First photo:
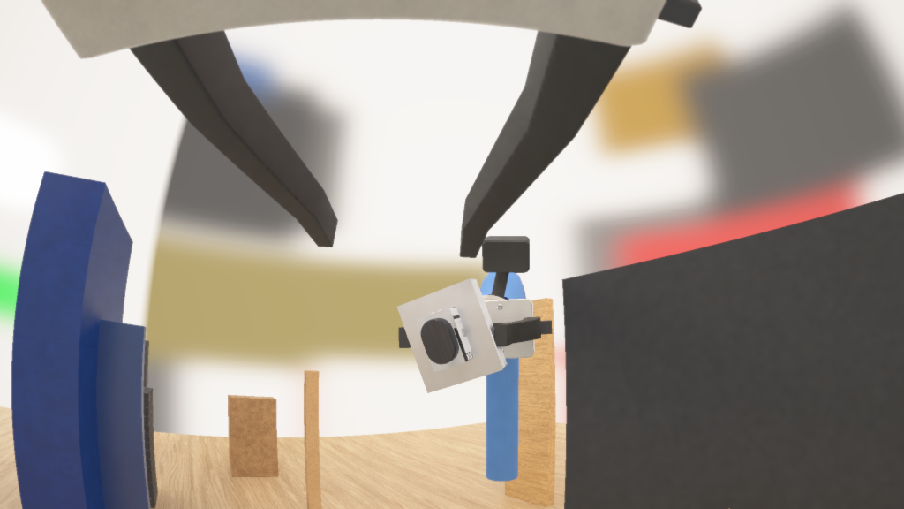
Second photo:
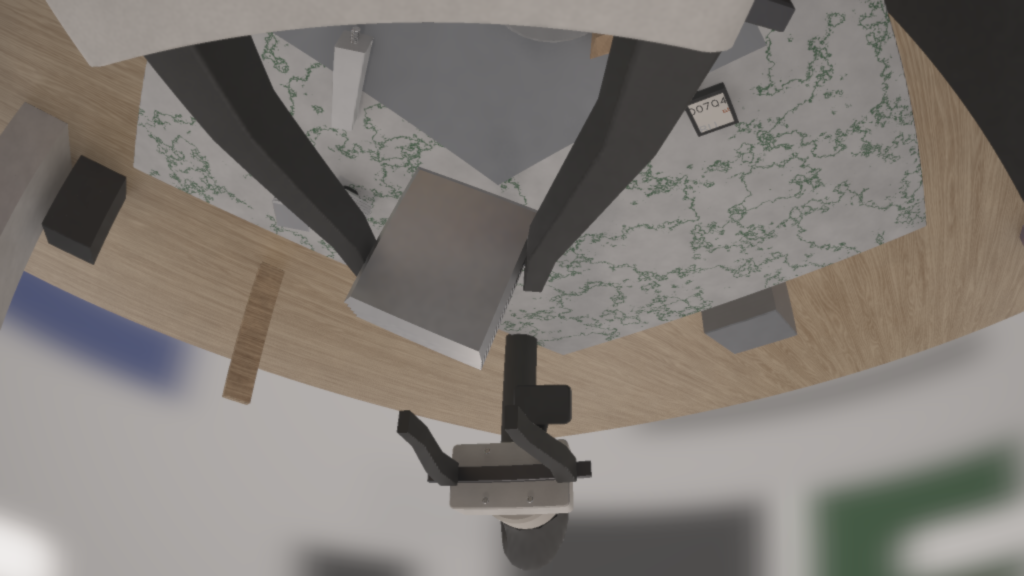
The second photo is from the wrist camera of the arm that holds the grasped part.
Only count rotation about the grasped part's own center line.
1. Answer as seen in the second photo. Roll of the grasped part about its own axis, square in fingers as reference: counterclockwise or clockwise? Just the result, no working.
clockwise
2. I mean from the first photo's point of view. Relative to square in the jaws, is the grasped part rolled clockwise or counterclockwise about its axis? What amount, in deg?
counterclockwise, 18 degrees
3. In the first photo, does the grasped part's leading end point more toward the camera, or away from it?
toward
